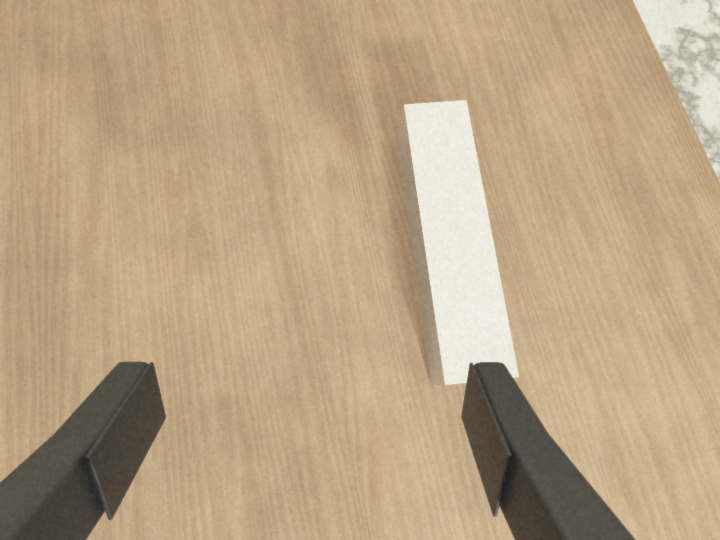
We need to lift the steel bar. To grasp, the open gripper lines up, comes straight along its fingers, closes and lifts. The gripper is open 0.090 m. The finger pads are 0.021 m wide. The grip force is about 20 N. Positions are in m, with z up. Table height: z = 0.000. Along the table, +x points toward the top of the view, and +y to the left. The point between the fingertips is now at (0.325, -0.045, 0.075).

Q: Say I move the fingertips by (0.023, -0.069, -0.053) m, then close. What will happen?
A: It swings in the fingers, since they grip too far from its center of mass.

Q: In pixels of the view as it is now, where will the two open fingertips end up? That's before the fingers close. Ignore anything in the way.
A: (379, 333) and (585, 333)
